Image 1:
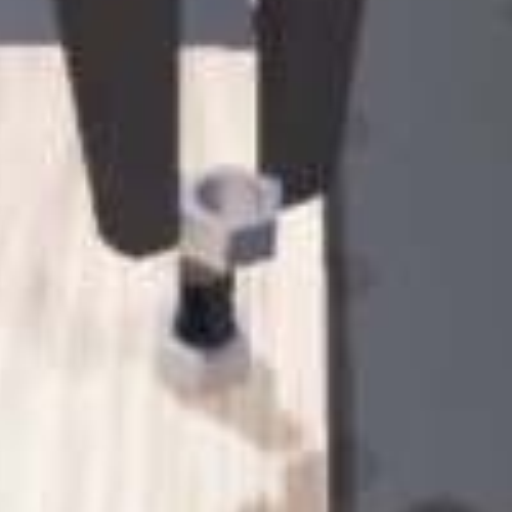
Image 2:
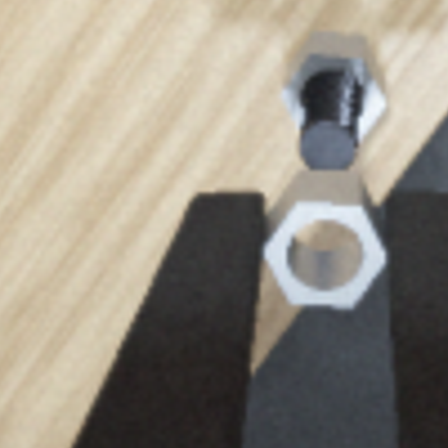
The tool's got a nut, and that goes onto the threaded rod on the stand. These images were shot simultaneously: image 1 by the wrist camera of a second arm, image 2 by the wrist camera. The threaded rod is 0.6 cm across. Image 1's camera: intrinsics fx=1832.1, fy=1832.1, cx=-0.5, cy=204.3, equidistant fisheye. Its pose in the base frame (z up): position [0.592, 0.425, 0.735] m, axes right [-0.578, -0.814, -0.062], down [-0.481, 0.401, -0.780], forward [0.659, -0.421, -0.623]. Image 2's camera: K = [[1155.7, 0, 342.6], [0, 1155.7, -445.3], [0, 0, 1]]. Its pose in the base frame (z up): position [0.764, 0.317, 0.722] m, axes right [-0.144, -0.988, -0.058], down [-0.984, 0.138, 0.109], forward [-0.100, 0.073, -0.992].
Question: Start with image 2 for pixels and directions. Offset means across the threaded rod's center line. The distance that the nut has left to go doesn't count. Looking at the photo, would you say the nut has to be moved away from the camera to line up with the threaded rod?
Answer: No

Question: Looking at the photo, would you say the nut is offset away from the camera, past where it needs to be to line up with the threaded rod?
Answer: Yes
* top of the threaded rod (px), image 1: (205, 264)
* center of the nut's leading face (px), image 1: (225, 239)
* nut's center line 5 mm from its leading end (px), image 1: (229, 197)
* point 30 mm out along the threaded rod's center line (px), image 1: (207, 7)
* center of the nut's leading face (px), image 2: (325, 216)
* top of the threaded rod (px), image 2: (327, 149)
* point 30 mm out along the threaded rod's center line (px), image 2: (297, 407)
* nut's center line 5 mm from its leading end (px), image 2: (325, 254)
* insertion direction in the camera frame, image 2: [0.06, -0.11, 0.99]
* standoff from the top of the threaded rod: 5 mm
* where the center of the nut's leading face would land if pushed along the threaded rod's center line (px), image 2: (329, 179)
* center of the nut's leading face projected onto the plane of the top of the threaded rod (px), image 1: (224, 281)

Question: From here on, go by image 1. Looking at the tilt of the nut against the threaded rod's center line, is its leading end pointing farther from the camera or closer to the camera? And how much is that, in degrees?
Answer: 2.3 degrees closer
